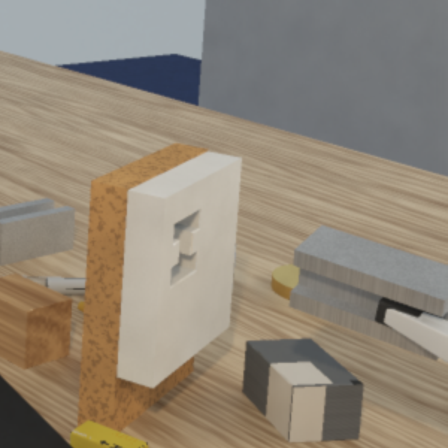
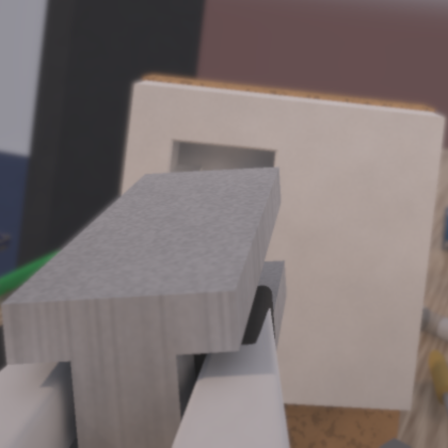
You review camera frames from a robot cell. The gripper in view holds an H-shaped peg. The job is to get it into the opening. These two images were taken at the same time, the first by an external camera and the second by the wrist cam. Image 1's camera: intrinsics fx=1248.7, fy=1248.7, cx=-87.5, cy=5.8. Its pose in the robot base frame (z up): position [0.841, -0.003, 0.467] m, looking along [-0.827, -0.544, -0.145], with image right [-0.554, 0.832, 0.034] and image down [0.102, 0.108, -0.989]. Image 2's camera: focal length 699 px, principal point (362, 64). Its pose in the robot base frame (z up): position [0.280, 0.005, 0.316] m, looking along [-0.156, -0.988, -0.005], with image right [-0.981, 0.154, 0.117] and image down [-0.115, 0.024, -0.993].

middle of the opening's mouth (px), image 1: (186, 248)
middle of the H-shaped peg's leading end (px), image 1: (305, 265)
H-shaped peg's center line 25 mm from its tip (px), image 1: (359, 283)
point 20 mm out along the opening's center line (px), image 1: (225, 257)
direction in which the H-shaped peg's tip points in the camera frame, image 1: [-0.76, -0.20, 0.62]
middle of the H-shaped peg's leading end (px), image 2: (216, 235)
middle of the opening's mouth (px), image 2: (218, 197)
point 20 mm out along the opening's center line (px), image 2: (212, 212)
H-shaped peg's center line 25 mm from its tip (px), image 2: (193, 280)
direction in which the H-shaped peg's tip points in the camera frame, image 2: [-0.03, -0.09, 1.00]
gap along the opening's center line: 56.3 mm
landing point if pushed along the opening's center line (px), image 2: (233, 185)
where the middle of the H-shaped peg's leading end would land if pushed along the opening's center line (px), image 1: (189, 238)

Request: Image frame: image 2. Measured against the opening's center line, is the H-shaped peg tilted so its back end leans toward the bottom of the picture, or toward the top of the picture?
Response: down

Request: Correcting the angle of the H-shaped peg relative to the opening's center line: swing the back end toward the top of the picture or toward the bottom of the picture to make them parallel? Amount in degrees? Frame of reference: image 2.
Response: 4 deg up

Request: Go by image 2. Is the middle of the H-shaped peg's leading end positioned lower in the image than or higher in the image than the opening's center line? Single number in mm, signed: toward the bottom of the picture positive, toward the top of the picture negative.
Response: -3.3

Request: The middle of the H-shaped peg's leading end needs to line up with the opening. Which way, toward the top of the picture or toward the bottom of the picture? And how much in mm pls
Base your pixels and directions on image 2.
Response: 3.3 mm down

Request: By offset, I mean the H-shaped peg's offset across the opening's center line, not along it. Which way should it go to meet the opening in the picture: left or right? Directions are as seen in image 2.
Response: Left

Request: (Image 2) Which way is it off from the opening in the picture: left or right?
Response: Right

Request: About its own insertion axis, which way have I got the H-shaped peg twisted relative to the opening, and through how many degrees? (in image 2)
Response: Counterclockwise, through 10 degrees.

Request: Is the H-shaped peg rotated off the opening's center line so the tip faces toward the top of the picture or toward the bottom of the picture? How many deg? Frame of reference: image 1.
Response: 6 deg up

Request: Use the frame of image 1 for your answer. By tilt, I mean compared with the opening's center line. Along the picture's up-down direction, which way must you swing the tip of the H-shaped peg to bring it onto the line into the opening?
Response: Downward

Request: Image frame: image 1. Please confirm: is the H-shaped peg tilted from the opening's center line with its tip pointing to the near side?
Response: no

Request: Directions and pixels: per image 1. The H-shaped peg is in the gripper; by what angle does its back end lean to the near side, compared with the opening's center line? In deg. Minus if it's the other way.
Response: 3
